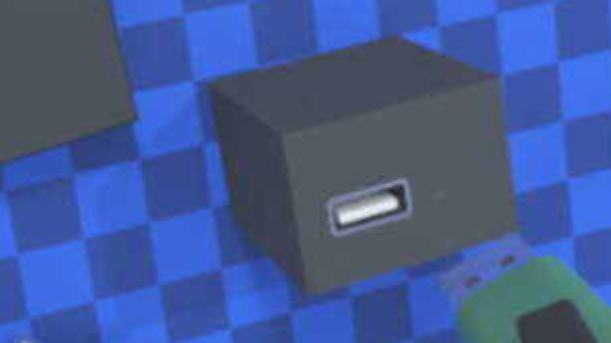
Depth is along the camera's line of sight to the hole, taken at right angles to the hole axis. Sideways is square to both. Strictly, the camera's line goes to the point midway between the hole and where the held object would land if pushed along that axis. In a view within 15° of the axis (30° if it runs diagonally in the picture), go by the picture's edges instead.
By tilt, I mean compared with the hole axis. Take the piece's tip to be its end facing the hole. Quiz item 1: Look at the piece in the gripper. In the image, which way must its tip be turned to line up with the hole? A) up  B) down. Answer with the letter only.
B
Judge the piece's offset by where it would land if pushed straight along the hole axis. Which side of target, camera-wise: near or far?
Far.
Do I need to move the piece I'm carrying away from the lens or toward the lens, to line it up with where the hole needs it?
I need to move it toward the lens.
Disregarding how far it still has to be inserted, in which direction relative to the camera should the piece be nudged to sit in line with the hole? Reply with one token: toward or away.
toward
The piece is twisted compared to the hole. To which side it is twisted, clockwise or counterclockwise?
Counterclockwise
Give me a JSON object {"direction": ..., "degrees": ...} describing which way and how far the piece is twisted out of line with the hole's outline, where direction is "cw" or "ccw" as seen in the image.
{"direction": "ccw", "degrees": 20}
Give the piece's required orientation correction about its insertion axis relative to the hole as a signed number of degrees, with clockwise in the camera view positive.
20°
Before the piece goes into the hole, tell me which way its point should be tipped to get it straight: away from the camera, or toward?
Toward
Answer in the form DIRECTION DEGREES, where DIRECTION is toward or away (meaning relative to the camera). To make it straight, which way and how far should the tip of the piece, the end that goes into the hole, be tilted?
toward 7
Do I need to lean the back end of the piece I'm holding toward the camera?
No.
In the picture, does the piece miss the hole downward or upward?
It misses upward in the picture.
